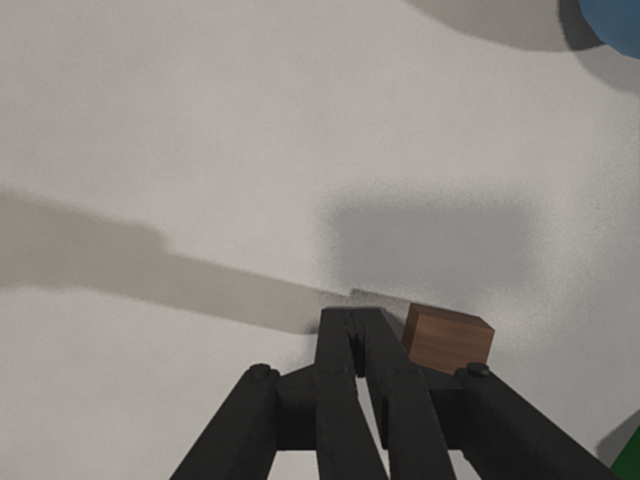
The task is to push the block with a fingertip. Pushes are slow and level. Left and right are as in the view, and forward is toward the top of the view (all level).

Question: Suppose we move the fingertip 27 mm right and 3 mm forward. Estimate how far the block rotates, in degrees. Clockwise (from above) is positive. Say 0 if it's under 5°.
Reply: 20

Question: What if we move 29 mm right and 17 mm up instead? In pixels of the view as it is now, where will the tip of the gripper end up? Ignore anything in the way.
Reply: [453, 346]
